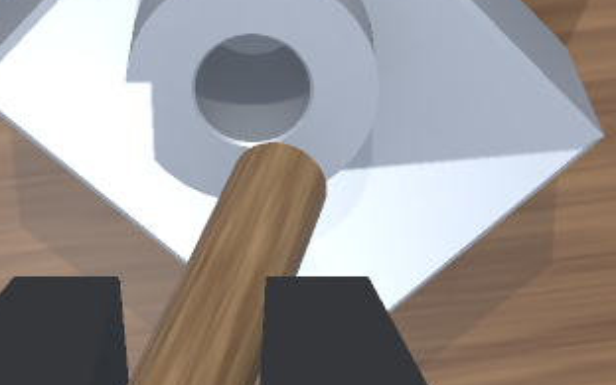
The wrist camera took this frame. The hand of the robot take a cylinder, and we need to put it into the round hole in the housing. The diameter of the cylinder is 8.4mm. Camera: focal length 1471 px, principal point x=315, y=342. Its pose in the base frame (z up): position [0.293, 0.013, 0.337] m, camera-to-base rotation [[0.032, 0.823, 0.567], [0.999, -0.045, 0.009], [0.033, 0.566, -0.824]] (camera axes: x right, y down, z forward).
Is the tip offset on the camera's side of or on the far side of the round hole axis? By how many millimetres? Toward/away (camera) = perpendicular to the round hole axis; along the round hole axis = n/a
6.6 mm to the far side
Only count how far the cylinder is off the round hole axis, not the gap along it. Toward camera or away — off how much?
6.6 mm away from the camera.
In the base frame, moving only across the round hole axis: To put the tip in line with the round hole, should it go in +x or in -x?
-x
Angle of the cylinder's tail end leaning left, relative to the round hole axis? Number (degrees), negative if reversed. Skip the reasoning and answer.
14
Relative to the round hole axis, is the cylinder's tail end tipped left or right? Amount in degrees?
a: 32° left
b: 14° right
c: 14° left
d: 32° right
c
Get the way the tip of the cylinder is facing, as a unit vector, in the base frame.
[-0.07, 0.25, -0.97]
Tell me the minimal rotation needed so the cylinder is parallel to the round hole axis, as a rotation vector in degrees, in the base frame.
[-14, -4, 0]
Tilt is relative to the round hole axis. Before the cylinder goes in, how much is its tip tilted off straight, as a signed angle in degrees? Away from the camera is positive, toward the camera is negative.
-4°
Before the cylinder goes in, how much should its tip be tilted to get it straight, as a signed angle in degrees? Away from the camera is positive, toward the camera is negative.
+4°
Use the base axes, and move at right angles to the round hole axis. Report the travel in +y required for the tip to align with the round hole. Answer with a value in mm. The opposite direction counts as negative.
-1.9
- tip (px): x=279, y=184
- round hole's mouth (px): x=252, y=91
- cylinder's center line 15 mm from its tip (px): x=235, y=286
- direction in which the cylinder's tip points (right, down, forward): [0.21, -0.61, 0.76]
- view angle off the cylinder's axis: 35°
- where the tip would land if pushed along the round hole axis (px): x=278, y=160
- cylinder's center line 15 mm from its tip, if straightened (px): x=282, y=277
